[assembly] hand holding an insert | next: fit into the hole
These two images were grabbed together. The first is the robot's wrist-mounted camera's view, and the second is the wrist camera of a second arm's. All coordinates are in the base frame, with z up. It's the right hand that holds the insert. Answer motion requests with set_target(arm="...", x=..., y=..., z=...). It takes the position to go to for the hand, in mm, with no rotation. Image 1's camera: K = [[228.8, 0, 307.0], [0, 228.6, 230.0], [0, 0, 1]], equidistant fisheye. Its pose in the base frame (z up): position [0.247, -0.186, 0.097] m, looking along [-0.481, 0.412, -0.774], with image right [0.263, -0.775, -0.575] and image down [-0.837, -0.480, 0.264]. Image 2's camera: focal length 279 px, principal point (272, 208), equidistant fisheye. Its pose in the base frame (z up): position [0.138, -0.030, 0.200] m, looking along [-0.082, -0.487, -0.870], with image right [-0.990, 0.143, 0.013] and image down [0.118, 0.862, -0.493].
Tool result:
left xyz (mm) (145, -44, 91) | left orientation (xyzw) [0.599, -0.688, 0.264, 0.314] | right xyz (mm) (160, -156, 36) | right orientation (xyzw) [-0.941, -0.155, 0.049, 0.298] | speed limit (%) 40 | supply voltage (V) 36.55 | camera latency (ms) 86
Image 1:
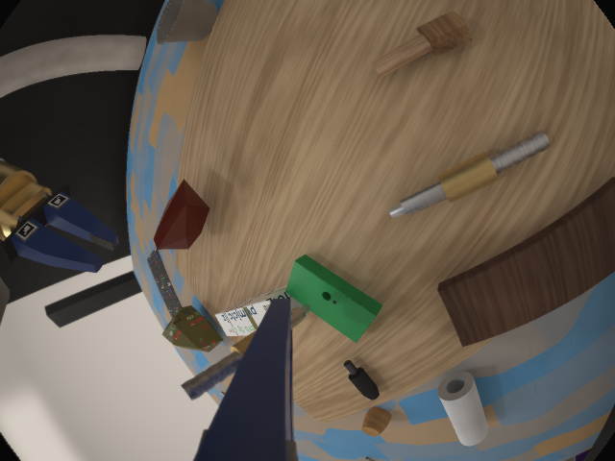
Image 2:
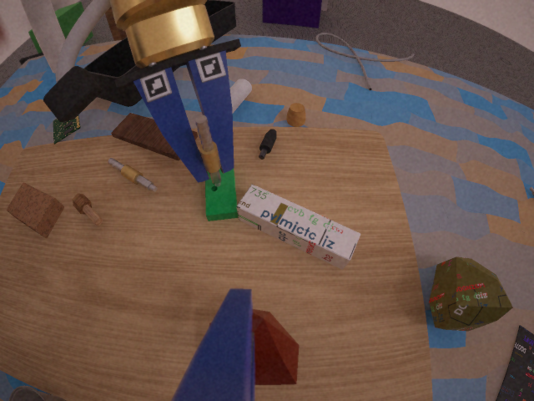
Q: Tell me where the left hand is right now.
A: (145, -44, 91)
